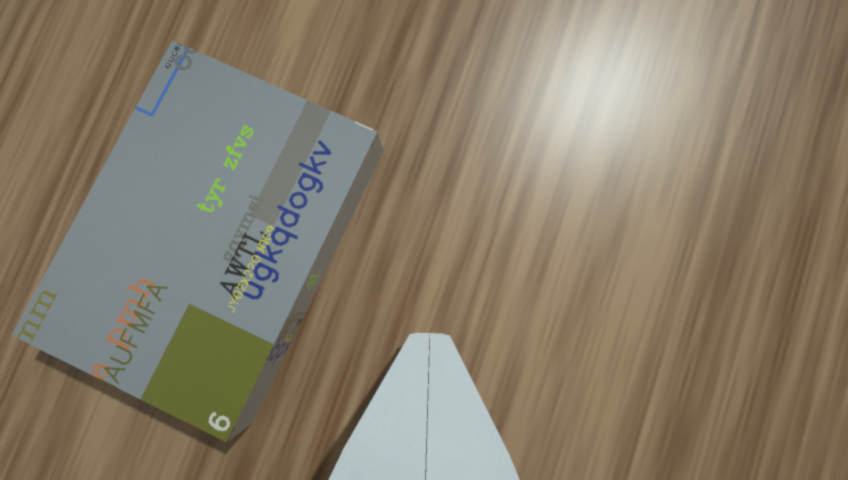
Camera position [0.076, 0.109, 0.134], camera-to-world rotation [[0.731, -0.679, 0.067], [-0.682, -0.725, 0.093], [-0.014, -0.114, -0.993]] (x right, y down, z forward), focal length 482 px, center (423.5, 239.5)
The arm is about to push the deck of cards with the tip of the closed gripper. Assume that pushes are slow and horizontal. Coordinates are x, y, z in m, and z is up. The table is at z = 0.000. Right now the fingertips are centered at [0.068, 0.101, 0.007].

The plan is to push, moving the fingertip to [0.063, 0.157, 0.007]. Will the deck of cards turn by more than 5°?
Yes

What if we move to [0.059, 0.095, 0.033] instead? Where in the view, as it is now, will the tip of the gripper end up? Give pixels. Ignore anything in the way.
[415, 402]

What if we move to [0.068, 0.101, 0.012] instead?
[429, 339]

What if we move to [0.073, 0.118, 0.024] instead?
[396, 273]

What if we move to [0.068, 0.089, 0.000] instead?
[461, 369]
